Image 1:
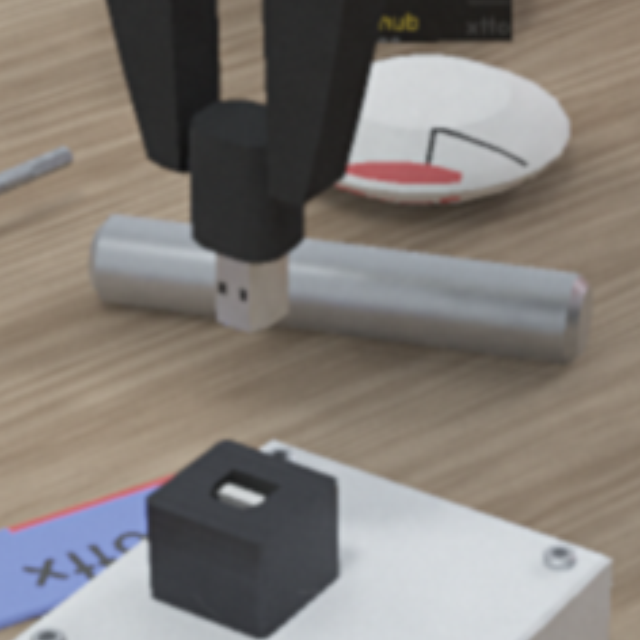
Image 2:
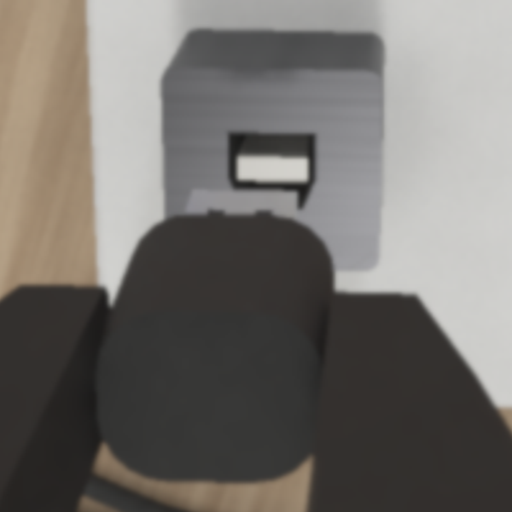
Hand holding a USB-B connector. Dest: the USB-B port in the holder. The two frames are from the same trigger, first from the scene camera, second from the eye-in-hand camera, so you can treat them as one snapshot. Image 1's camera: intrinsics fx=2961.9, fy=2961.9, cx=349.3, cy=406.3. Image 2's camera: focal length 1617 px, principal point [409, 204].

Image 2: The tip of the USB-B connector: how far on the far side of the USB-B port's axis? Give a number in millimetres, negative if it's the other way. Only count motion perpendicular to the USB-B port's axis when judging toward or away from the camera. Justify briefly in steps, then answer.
Image 2: leading end at [245, 234], USB-B port at [271, 171]
Image 1: leading end at [249, 317], USB-B port at [241, 489]
Let g be the gap along the axis, d the offset away from image 2's camera, and s the offset to the right in image 2
s ≈ -0.8 mm
In image 2 it looks 5.2 mm out along the axis: 0.31 g + 0.95 d + 0.01 s = 5.2
In image 1 it looks 23.3 mm out along the axis: 0.84 g - 0.34 d - 0.43 s = 23.3
Solving: g = 26.1 mm, d = -3.0 mm
=> -3.0
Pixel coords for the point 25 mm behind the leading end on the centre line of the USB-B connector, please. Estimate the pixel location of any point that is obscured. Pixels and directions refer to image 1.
[246, 151]
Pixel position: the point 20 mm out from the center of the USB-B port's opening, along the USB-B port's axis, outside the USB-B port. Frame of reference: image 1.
[237, 365]
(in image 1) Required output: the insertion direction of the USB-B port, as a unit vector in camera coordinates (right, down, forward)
[0.01, 0.85, 0.52]
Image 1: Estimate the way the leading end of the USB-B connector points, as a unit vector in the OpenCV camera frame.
[0.00, 0.85, 0.53]
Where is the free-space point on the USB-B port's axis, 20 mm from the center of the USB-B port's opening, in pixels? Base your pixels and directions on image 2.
[252, 245]
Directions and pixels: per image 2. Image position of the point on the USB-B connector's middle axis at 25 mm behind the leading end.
[216, 368]
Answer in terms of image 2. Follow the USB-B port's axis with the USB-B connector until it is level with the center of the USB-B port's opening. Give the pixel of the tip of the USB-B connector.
[272, 139]
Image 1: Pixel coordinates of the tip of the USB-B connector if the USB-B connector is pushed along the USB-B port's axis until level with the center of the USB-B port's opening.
[255, 479]
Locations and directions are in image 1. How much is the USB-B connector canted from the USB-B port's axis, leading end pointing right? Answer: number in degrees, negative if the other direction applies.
-1
